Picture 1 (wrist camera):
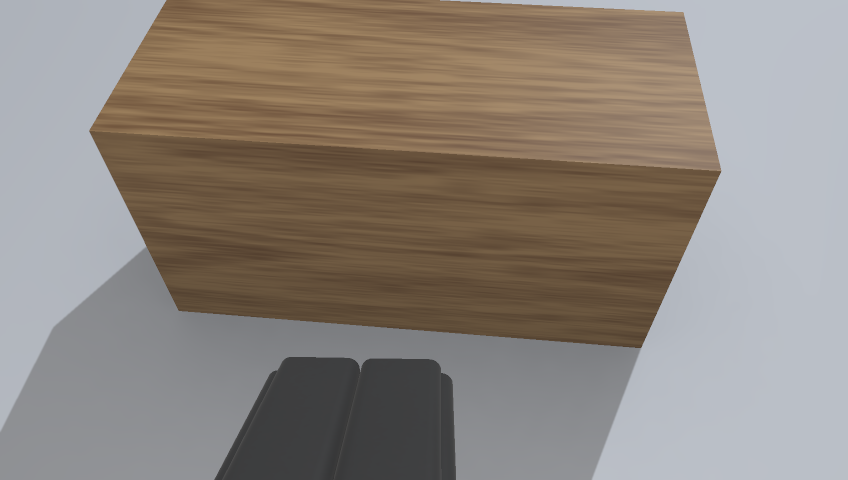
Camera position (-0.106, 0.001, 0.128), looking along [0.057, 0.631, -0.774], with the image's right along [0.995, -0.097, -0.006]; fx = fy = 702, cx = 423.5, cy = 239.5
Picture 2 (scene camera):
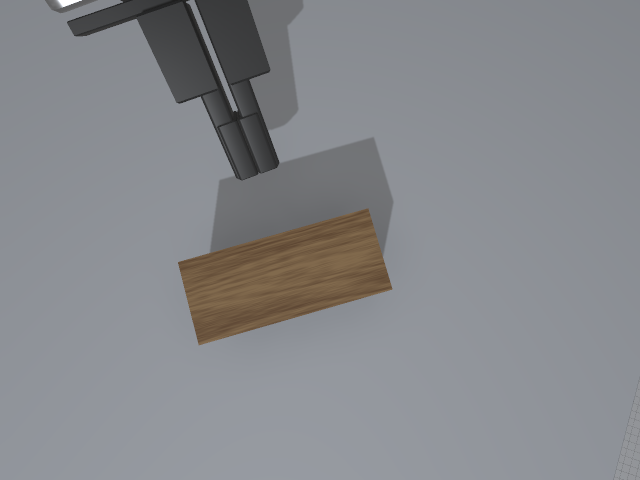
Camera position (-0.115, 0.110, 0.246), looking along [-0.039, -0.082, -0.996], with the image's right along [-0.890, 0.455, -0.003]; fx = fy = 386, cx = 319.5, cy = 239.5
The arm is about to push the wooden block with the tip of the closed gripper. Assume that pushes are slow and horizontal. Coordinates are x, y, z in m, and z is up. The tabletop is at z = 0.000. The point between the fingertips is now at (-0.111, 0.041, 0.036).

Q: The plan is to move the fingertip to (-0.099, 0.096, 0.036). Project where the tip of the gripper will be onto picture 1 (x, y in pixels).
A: (413, 159)

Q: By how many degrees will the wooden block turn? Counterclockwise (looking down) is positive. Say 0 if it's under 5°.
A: 0

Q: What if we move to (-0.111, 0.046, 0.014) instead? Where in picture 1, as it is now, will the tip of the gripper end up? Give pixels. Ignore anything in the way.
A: (370, 468)
